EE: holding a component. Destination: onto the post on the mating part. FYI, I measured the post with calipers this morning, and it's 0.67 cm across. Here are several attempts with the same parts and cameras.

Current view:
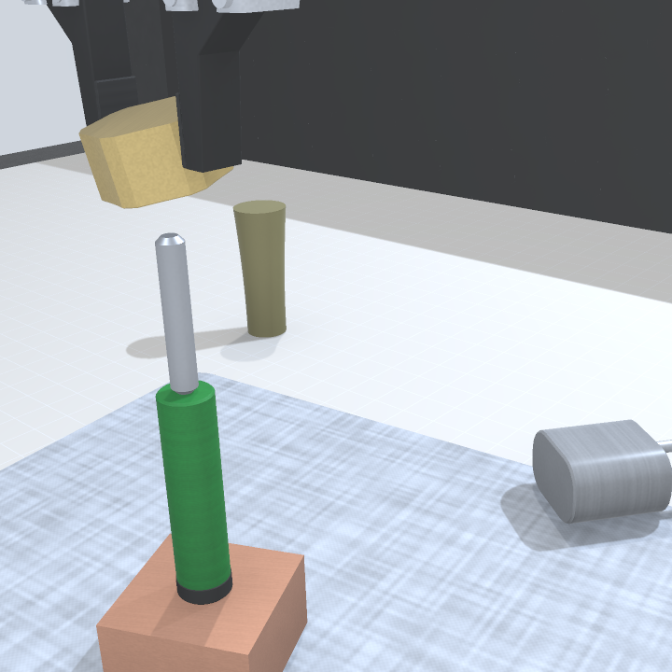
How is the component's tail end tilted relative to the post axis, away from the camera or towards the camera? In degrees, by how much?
towards, 2°

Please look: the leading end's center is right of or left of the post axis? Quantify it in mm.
right, 1 mm
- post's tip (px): (169, 235)
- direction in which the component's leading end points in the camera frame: [0.21, 0.87, 0.45]

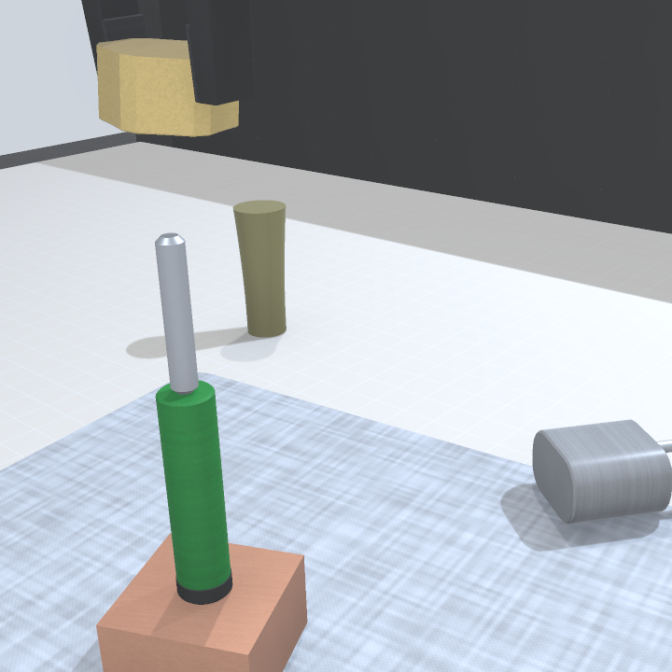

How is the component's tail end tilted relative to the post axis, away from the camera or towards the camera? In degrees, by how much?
towards, 3°

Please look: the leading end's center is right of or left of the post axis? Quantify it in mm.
right, 3 mm
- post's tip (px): (169, 235)
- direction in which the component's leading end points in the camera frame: [-0.07, 0.91, 0.41]

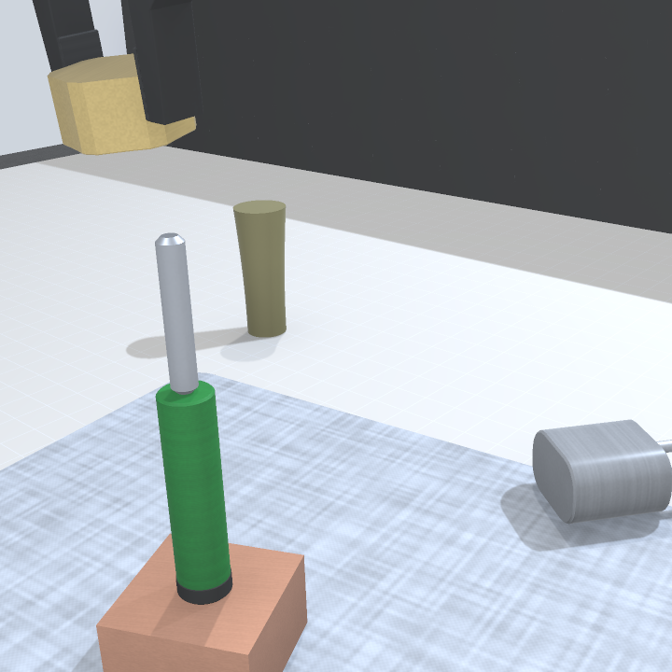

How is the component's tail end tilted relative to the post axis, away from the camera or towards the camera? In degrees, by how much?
towards, 4°

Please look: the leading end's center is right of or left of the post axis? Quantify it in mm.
left, 6 mm
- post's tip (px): (169, 235)
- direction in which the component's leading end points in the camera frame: [0.09, 0.88, 0.46]

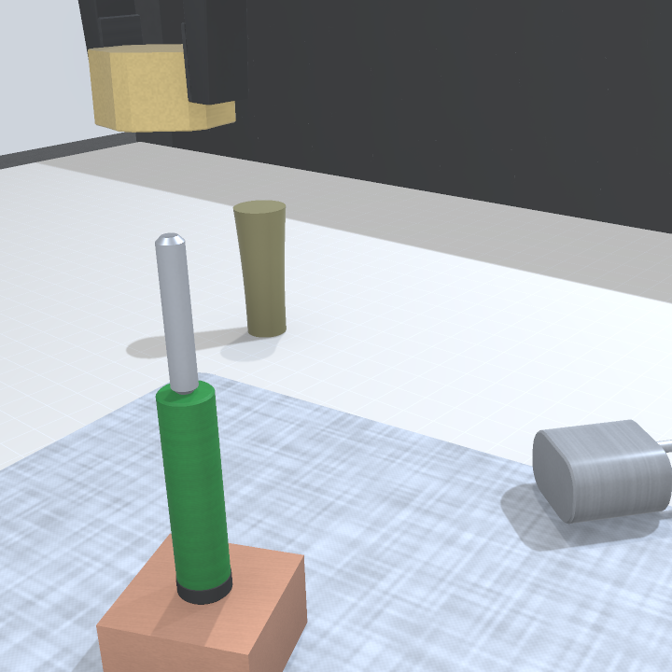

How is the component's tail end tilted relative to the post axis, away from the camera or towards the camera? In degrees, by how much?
away, 2°

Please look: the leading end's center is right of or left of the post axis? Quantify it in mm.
right, 2 mm
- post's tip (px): (169, 235)
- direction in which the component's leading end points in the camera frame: [0.01, 0.94, 0.35]

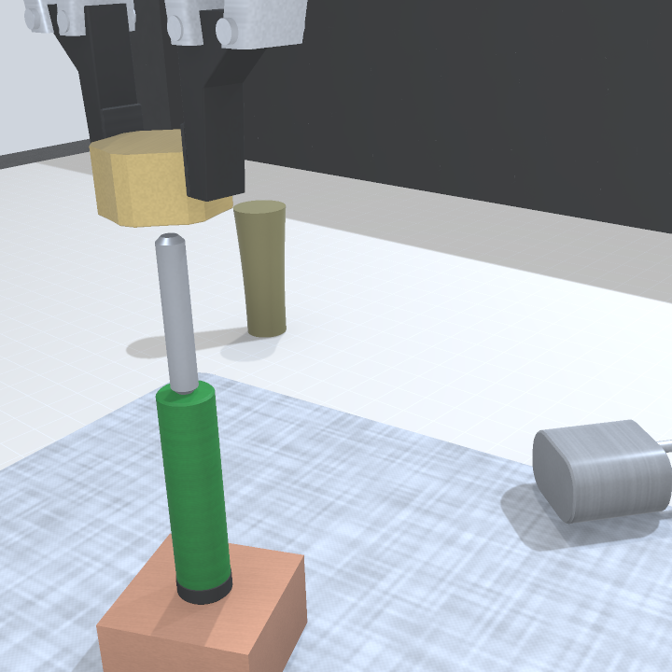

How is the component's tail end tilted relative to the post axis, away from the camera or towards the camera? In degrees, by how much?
0°

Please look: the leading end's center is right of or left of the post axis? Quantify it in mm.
0 mm
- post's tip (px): (169, 235)
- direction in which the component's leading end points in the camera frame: [0.03, 0.92, 0.39]

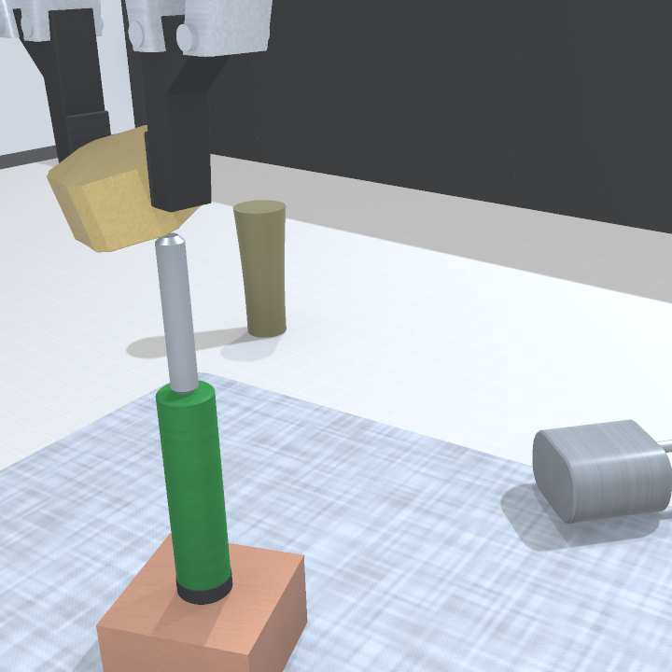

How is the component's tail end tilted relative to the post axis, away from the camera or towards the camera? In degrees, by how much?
towards, 7°

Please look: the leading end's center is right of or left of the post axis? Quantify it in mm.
left, 6 mm
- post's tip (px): (169, 235)
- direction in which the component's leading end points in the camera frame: [0.25, 0.81, 0.52]

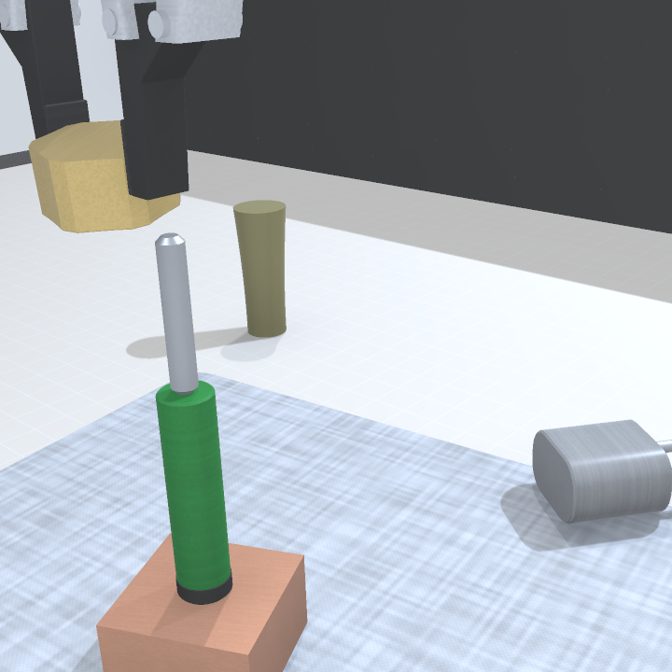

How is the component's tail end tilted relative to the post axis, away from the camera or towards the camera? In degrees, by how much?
towards, 7°

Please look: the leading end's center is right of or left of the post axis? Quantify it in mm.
left, 12 mm
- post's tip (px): (169, 235)
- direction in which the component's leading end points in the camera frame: [0.03, 0.87, 0.49]

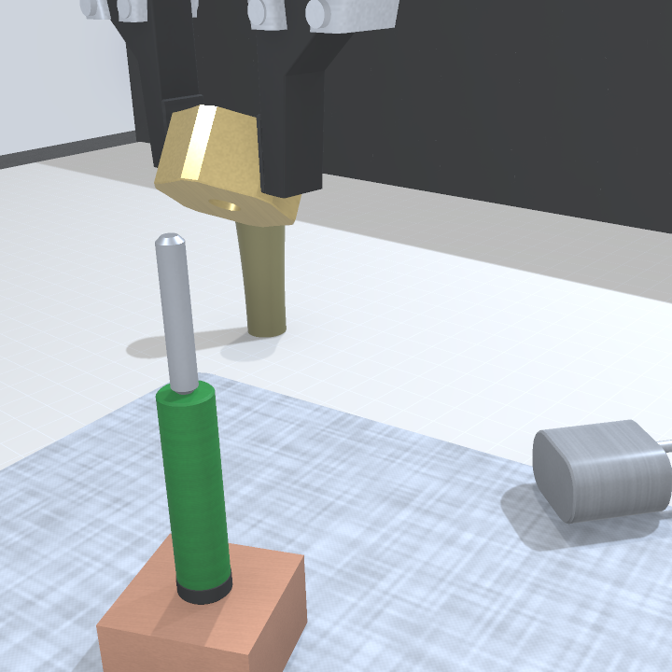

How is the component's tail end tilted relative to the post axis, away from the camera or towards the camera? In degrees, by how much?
away, 27°

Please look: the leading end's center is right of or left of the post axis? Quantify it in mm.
right, 12 mm
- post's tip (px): (169, 235)
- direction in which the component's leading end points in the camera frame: [-0.23, 0.97, -0.11]
